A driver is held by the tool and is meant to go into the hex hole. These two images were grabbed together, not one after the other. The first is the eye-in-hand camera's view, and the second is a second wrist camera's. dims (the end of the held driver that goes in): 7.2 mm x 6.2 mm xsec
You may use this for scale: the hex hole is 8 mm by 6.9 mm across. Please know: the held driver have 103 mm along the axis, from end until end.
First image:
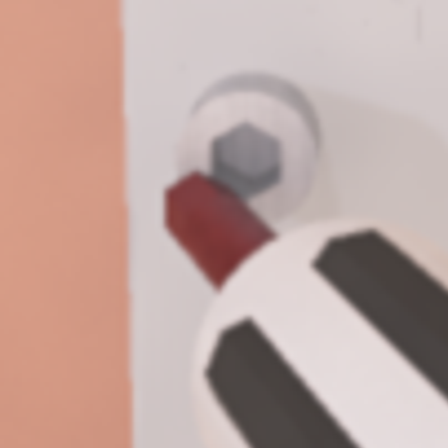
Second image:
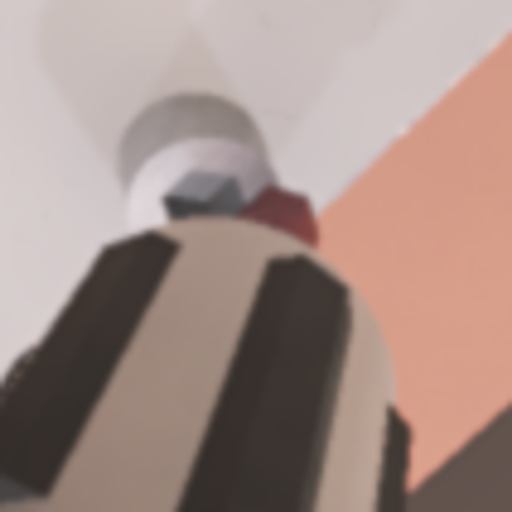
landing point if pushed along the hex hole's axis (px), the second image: (275,210)
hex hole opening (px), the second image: (205,207)
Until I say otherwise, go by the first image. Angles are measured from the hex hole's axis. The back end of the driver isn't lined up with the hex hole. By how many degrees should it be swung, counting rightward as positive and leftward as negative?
-19°
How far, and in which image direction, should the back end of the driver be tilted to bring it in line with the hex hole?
19° to the left
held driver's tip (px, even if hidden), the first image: (194,204)
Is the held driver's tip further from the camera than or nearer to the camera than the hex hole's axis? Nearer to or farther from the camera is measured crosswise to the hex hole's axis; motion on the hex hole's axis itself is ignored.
further
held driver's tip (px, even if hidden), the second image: (279,221)
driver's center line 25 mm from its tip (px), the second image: (250,299)
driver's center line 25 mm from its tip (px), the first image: (265,283)
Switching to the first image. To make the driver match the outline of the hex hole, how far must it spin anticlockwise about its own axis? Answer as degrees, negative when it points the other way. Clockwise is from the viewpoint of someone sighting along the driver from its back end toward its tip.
1
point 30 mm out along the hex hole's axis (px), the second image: (258,390)
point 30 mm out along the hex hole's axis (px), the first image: (217,253)
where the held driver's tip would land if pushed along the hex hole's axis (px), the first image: (196,198)
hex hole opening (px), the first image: (246,161)
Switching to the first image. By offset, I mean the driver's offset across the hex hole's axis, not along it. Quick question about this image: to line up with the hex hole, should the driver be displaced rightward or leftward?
It should be displaced rightward.
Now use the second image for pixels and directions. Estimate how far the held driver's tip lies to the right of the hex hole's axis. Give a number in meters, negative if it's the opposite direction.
0.0057
